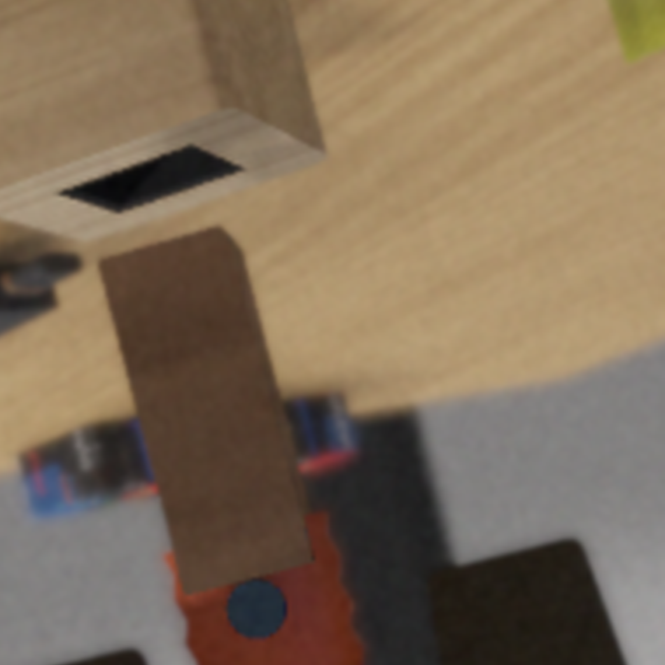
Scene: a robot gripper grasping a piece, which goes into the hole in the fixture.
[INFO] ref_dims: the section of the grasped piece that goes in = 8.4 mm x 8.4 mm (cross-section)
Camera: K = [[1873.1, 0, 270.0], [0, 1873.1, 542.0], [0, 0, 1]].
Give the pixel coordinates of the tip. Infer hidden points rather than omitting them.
(170, 250)

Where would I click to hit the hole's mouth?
(153, 180)

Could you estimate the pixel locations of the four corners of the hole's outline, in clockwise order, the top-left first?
(62, 192), (188, 147), (240, 170), (121, 211)

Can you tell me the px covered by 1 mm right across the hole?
15.3

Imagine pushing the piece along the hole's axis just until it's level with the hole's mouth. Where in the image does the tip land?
(153, 180)

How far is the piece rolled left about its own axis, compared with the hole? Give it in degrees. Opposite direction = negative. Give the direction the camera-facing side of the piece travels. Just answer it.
-13

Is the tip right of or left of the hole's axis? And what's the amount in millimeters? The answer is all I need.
0 mm
